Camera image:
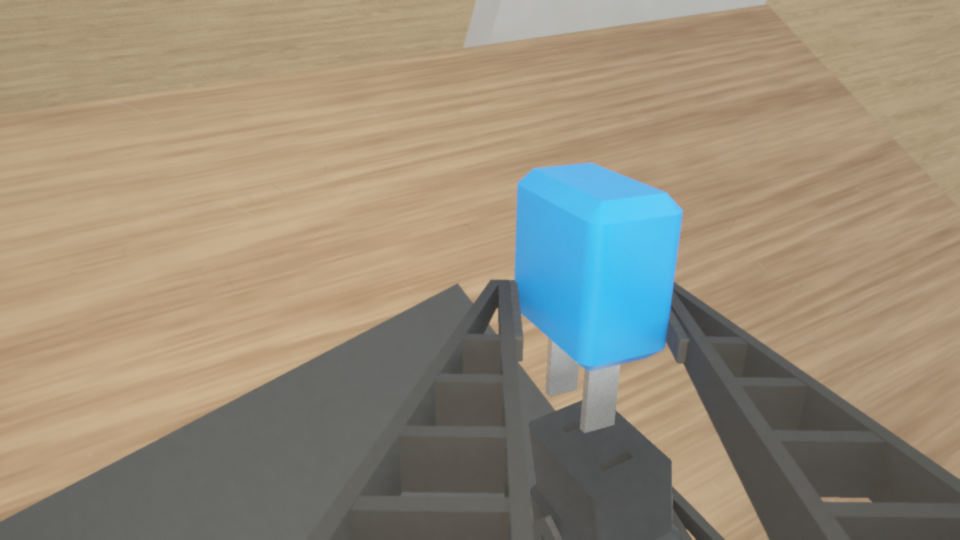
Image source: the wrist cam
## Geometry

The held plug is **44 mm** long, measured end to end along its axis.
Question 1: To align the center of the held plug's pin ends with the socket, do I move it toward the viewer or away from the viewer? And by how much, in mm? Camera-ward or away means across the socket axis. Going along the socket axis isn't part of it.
0.5 mm toward
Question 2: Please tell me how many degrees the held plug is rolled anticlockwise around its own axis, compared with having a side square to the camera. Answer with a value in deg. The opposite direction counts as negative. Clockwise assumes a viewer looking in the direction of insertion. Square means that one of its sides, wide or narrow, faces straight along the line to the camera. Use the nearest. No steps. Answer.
34
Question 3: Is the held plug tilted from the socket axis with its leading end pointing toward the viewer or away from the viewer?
toward
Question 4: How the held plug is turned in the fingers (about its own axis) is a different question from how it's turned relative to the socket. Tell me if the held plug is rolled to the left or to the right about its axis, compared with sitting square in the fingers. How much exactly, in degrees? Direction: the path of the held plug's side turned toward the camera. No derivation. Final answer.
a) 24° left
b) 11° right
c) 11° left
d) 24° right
d
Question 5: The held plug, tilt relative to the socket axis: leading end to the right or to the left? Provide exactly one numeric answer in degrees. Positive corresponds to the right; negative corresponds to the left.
-8
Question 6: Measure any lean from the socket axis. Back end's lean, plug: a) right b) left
a
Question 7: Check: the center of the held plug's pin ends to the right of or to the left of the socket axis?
left
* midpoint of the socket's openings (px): x=596, y=441
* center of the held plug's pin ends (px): x=578, y=409
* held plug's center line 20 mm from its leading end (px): x=585, y=313
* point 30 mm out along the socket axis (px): x=586, y=305
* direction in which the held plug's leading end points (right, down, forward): [-0.01, 0.93, 0.38]
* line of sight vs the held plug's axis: 56°
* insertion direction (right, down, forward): [0.13, 0.89, 0.43]
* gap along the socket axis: 7.4 mm
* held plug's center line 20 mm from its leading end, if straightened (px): x=570, y=318
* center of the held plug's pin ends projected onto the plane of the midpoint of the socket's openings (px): x=580, y=440
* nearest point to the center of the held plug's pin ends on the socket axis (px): x=593, y=410
